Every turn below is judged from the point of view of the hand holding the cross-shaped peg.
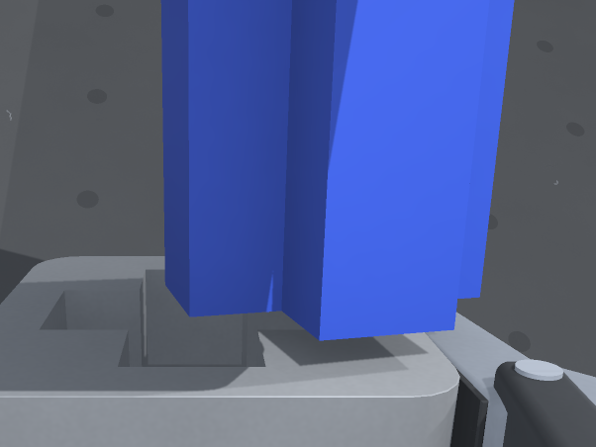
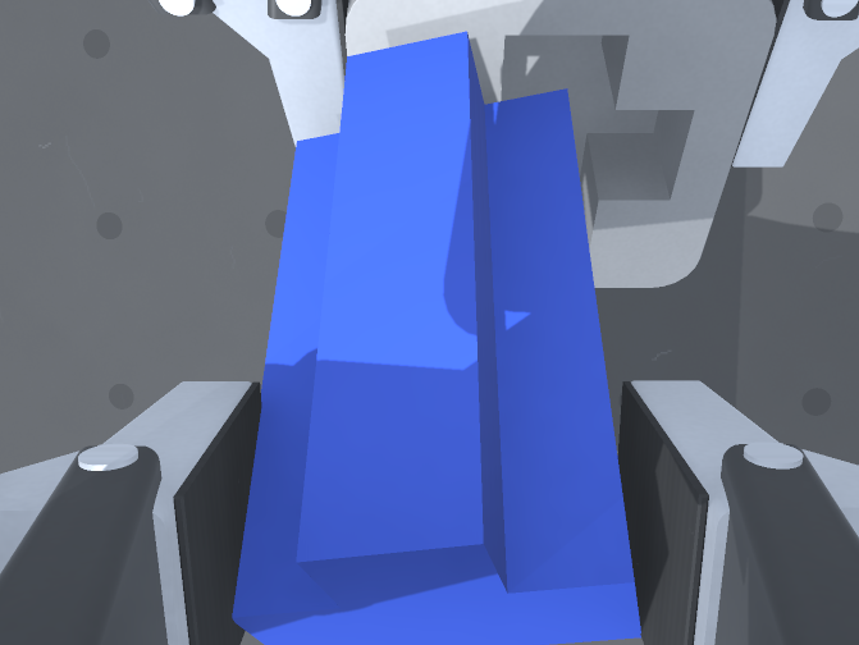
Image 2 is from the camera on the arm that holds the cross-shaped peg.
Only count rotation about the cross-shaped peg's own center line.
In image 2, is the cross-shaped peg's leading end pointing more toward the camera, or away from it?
away
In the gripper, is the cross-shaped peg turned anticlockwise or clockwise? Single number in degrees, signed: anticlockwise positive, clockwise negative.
13
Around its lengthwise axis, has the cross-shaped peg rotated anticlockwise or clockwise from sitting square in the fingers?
anticlockwise
